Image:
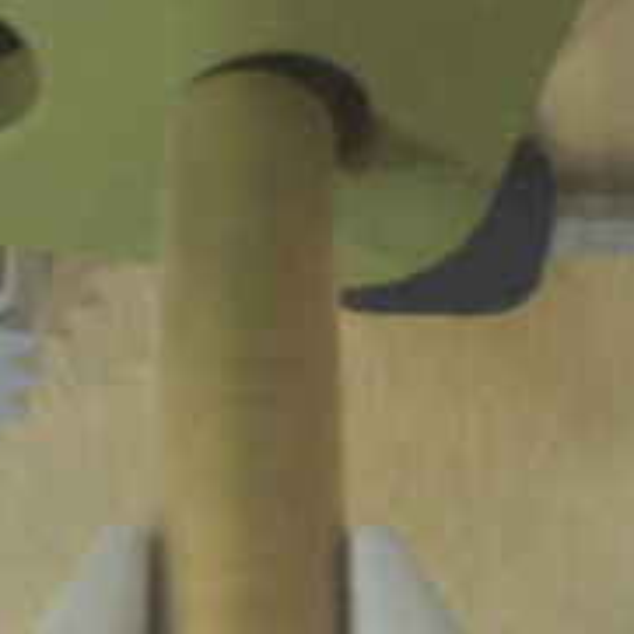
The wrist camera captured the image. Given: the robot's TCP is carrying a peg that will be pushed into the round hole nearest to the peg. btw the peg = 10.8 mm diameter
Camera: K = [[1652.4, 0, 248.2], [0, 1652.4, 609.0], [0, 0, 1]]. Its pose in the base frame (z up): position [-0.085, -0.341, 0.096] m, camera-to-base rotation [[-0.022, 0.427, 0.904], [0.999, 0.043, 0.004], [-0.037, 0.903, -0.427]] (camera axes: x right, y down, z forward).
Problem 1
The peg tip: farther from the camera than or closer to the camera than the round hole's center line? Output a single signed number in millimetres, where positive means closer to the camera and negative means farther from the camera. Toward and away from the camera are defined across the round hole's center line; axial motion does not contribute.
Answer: 0.0

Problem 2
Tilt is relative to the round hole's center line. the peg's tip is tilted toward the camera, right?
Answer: no

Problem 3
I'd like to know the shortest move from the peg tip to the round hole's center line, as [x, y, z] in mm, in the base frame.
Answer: [-0.1, 1.9, 0.0]

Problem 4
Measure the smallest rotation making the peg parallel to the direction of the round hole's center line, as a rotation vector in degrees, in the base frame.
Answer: [2, 5, 0]

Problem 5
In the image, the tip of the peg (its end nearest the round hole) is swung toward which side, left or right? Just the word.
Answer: left
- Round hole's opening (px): [279, 129]
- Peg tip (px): [248, 136]
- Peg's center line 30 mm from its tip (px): [248, 533]
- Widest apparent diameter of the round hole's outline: 188 px
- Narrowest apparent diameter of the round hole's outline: 129 px
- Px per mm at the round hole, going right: 15.7
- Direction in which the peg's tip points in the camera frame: [0.00, -0.87, 0.50]
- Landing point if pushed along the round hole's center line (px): [249, 128]
